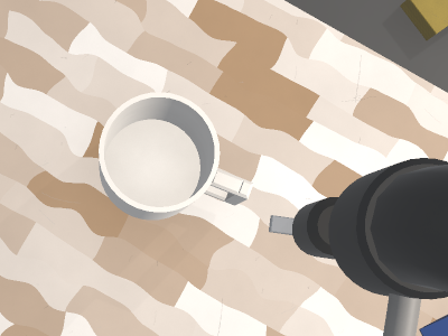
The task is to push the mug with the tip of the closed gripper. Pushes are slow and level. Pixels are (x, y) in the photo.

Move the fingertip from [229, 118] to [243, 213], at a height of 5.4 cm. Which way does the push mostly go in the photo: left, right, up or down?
down

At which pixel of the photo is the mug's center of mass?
[162, 164]

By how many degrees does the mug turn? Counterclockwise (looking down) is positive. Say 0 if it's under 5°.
-18
